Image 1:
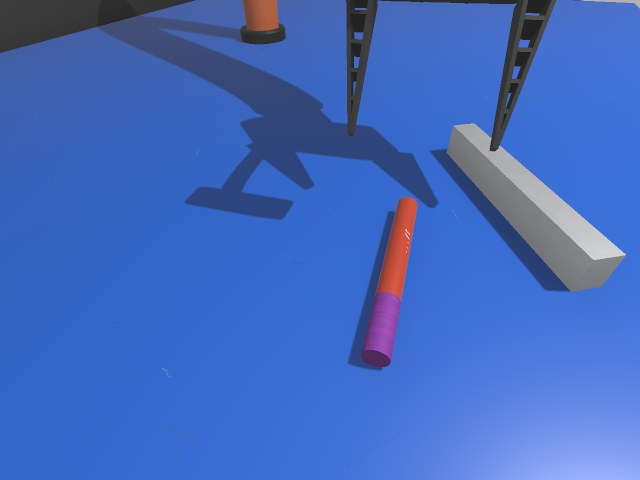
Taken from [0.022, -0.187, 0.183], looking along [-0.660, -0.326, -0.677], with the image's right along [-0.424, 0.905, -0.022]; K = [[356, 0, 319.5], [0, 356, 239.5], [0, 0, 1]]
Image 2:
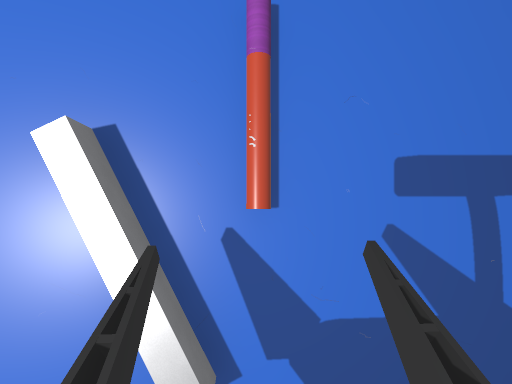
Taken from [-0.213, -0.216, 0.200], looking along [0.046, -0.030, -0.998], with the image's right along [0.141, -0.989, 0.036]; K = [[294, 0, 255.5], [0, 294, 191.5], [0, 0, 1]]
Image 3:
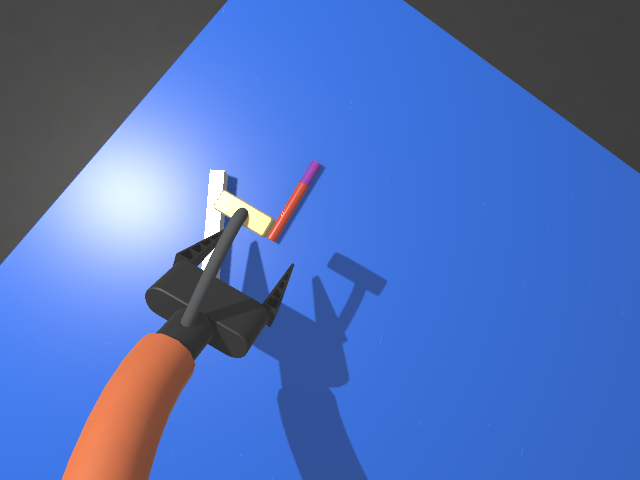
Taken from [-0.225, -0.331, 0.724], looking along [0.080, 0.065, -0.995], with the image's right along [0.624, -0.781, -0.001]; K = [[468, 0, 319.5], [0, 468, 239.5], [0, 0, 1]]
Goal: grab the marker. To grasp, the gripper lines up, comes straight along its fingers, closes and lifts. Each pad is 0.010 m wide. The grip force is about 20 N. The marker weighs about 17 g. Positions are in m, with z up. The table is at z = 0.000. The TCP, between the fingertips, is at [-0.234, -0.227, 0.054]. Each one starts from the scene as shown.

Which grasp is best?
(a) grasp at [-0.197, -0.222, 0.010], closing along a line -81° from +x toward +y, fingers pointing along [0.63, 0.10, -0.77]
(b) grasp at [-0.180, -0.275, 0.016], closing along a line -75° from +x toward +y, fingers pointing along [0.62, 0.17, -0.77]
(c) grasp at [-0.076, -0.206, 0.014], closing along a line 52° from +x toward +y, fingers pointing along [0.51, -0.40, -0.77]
(a)

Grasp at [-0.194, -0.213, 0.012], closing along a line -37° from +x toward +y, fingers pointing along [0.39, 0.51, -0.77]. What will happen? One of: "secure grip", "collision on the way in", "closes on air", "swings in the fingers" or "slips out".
slips out

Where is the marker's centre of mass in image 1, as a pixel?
[394, 266]

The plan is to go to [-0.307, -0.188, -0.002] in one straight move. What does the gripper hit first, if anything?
The solid steel bar

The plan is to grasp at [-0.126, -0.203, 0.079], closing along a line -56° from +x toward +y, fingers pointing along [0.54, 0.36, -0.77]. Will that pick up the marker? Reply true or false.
false

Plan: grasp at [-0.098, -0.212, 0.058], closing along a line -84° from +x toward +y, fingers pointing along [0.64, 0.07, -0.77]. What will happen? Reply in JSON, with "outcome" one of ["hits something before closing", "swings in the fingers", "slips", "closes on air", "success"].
{"outcome": "closes on air"}

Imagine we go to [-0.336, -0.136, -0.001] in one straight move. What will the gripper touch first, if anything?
The solid steel bar

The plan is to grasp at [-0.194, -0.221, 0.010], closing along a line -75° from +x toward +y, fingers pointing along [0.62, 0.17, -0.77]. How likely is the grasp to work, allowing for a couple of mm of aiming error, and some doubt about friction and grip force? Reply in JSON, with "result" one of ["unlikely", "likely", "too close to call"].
{"result": "likely"}

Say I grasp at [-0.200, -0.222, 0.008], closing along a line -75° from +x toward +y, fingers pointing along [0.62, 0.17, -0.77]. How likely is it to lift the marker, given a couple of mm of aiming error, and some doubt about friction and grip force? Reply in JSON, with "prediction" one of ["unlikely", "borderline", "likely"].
{"prediction": "likely"}

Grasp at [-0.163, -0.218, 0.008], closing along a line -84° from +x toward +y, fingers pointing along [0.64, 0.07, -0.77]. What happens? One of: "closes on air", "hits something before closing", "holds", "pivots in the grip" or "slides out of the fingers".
holds
